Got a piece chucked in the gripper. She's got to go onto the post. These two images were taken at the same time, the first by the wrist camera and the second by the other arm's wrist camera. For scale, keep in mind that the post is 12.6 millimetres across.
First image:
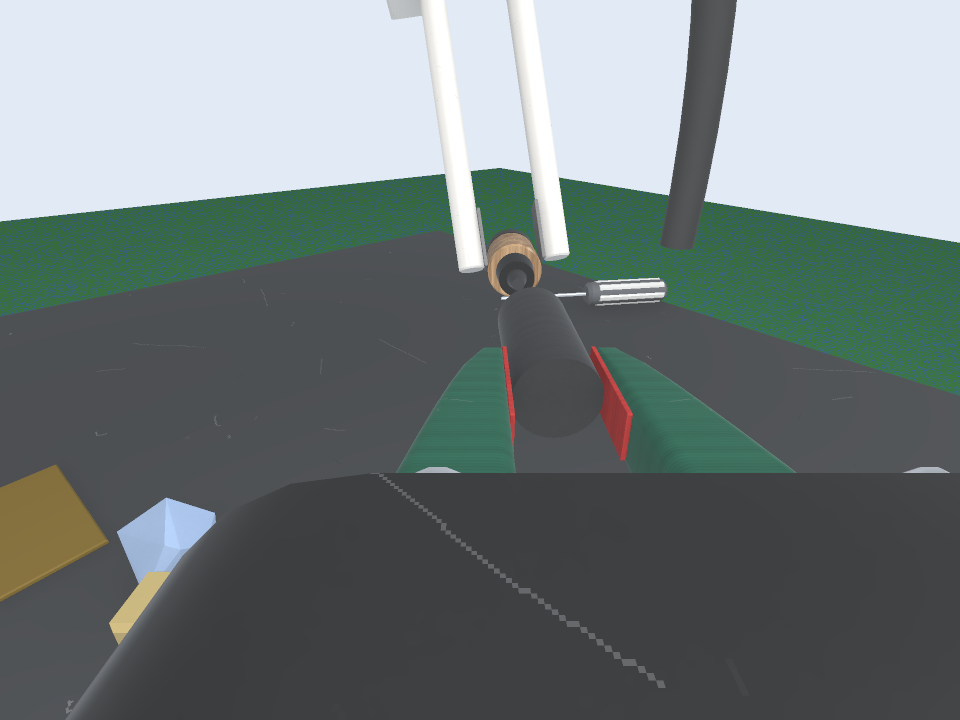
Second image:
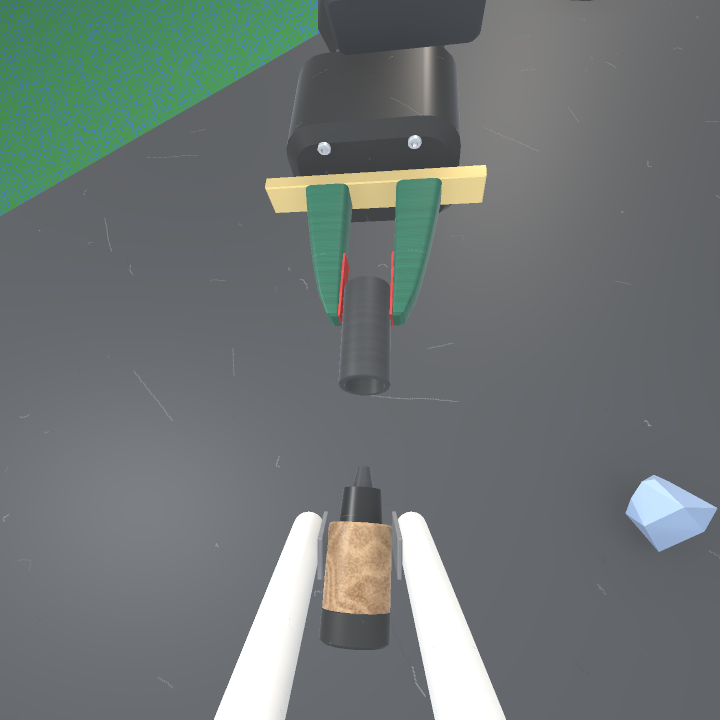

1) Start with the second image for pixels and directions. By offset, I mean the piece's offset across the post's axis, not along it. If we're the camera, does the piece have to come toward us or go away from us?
toward us
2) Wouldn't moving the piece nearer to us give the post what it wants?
Yes
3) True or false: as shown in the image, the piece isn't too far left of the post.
False
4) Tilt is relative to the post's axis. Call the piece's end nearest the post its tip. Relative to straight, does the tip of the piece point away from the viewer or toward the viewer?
toward
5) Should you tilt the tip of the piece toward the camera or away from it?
away
